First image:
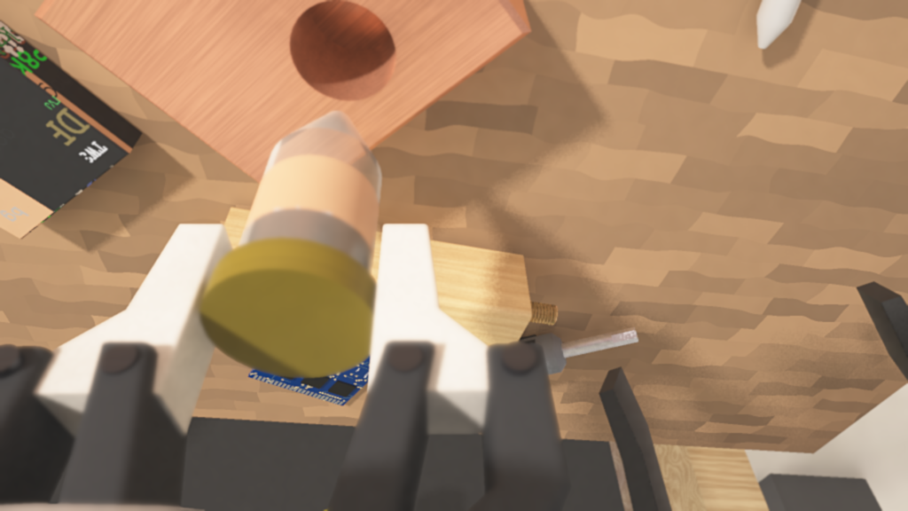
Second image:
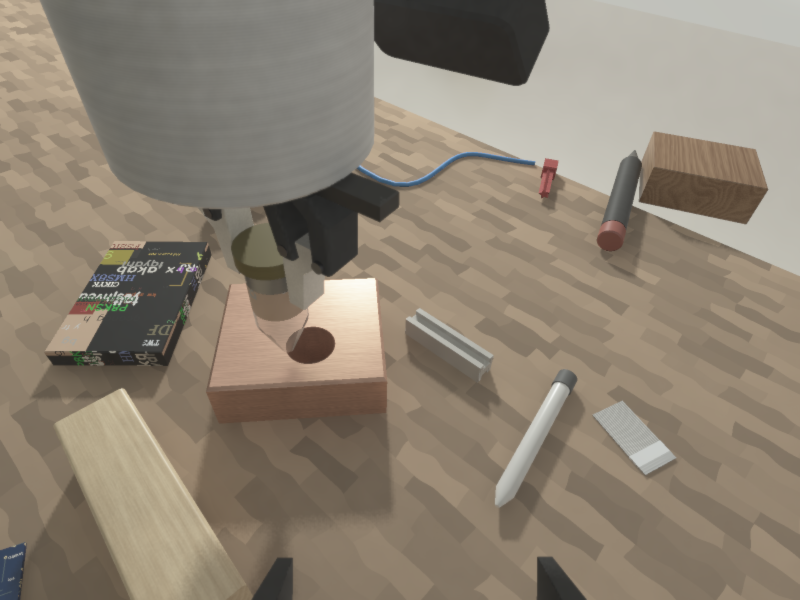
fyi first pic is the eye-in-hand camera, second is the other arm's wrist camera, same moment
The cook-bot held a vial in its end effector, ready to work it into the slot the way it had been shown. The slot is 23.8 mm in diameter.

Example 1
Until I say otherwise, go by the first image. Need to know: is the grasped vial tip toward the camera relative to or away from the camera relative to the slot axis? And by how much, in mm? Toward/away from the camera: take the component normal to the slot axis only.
Away, 12.2 mm

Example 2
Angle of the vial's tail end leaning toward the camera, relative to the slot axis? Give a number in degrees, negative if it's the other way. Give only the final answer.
0

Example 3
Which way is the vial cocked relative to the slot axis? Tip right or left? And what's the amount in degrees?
0 degrees
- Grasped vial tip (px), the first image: (338, 121)
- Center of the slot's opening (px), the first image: (343, 53)
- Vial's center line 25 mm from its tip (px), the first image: (322, 189)
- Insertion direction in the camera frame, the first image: [-0.02, -0.71, 0.70]
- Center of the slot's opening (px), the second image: (310, 344)
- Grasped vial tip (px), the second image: (288, 347)
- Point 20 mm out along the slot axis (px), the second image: (306, 316)
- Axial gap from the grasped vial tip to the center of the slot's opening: 8.4 mm
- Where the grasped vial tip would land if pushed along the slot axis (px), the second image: (290, 359)
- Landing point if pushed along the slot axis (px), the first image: (342, 102)

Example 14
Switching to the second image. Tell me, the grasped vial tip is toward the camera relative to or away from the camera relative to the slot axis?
Toward

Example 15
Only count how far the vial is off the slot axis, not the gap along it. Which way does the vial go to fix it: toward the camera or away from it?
Away from the camera, 6.7 mm.
